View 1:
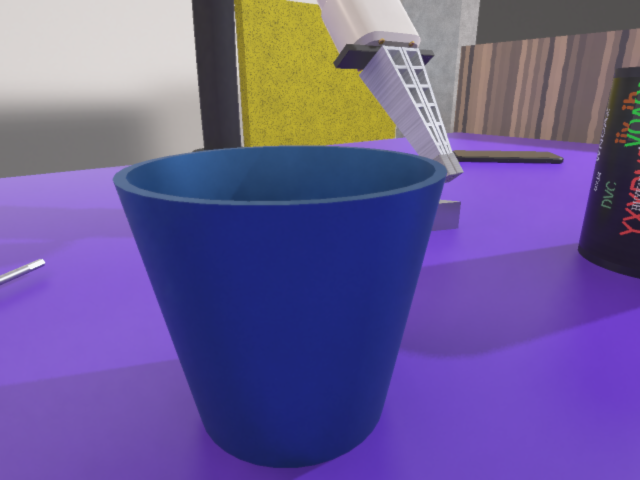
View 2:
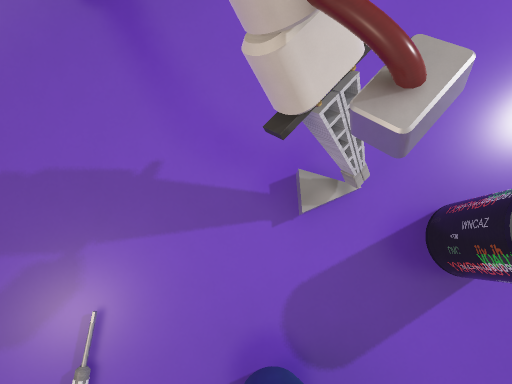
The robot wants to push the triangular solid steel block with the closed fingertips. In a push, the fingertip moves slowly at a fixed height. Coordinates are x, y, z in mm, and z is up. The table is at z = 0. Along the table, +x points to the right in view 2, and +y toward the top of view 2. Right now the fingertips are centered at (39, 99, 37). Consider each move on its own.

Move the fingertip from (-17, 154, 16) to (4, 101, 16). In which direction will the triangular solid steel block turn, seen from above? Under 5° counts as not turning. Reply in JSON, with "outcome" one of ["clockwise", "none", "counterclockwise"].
{"outcome": "counterclockwise"}

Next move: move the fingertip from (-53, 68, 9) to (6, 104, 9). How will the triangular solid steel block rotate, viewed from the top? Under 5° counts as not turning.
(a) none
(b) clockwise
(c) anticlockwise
b

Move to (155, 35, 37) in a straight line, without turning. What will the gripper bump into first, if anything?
The can

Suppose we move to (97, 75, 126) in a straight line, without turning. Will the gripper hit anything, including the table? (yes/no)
no
